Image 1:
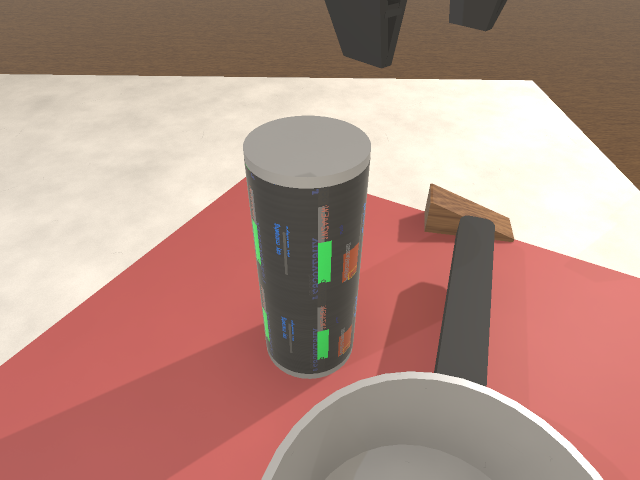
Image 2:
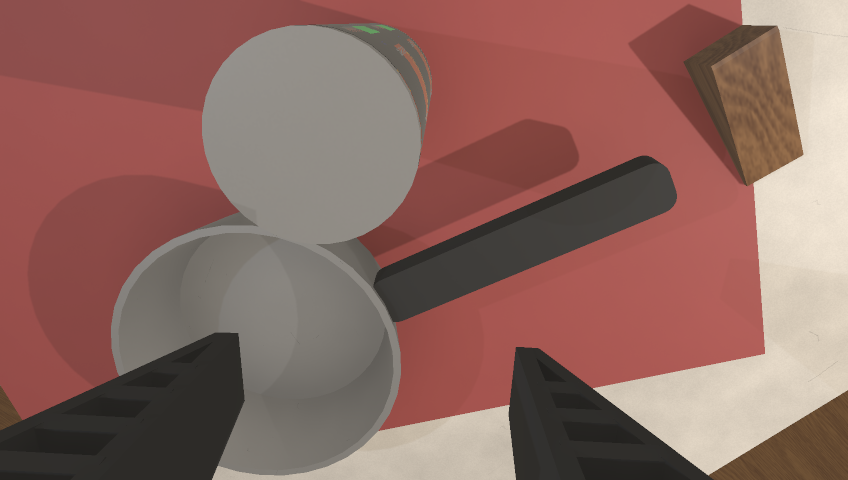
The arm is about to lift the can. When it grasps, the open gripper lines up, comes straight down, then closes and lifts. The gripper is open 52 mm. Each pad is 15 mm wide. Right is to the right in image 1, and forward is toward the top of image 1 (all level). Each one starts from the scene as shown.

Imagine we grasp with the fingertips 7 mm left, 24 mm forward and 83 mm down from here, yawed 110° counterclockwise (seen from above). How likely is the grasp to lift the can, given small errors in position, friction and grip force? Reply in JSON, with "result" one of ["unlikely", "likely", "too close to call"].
{"result": "unlikely"}

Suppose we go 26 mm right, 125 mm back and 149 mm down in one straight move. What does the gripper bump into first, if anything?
Nothing

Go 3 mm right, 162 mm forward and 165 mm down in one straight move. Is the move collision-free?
No.

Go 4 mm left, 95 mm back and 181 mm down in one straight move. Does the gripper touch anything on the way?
Yes

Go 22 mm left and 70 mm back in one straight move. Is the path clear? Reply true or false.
true
